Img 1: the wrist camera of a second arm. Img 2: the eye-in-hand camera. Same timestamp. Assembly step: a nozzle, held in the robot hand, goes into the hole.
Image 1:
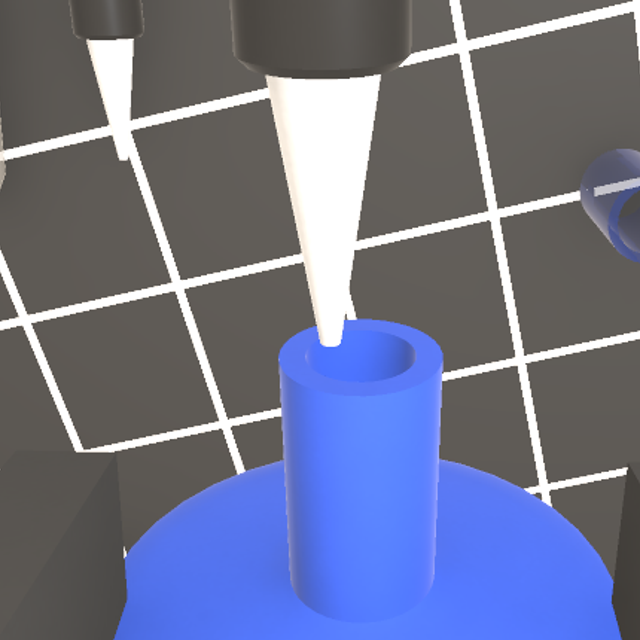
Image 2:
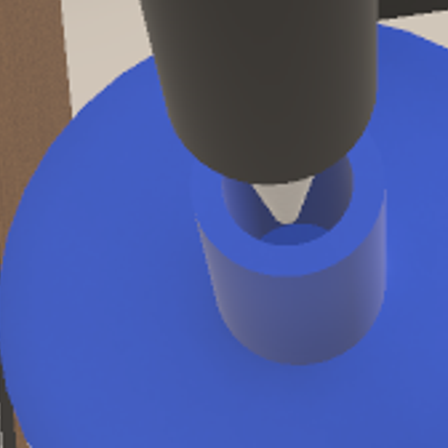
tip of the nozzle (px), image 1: (330, 342)
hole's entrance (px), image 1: (360, 354)
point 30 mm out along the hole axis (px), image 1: (359, 65)
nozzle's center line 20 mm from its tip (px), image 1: (325, 156)
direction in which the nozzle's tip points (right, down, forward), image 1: [-0.01, 0.88, 0.47]
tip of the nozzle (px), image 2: (286, 212)
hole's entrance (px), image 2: (287, 182)
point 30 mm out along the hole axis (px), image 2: (270, 49)
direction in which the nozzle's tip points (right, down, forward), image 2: [0.02, 0.41, 0.91]
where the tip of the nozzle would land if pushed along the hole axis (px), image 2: (286, 217)
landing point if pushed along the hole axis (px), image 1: (330, 353)
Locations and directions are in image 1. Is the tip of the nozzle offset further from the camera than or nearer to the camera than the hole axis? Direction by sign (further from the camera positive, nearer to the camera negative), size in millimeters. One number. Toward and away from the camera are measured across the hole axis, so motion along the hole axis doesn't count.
+0.4
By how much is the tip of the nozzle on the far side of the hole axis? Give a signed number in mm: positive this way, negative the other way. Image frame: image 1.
+0.4
